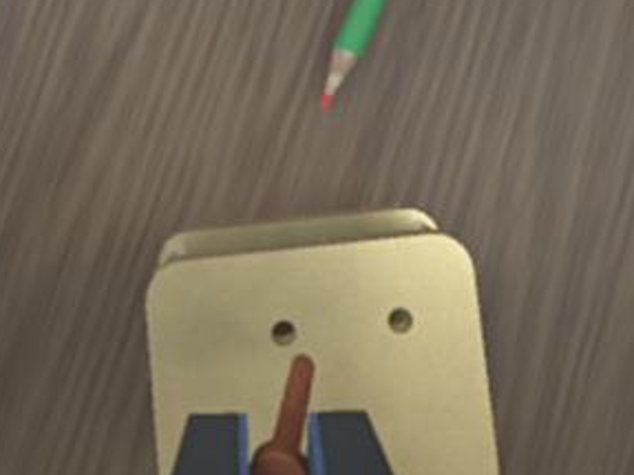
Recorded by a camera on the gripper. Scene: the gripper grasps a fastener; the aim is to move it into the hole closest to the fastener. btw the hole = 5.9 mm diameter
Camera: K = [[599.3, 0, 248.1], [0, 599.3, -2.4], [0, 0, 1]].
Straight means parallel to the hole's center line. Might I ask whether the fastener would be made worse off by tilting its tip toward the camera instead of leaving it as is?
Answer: No

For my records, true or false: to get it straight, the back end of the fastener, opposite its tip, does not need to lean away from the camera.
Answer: False

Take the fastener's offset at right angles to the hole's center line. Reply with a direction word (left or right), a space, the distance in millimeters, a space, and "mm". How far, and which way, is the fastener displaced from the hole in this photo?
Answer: right 2.8 mm

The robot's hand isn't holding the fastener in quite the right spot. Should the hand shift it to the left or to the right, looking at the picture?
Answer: It should shift it to the left.

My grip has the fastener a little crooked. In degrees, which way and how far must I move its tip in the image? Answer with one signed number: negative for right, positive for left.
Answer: 12°

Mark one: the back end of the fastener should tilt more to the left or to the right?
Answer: right

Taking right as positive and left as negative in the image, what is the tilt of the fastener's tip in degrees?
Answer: 12°
